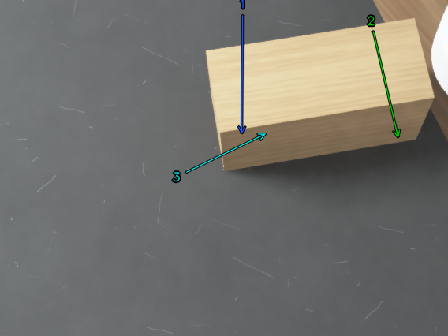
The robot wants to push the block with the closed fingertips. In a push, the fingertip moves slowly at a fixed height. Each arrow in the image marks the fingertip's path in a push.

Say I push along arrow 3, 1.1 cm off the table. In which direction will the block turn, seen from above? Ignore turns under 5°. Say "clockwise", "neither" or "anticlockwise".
neither
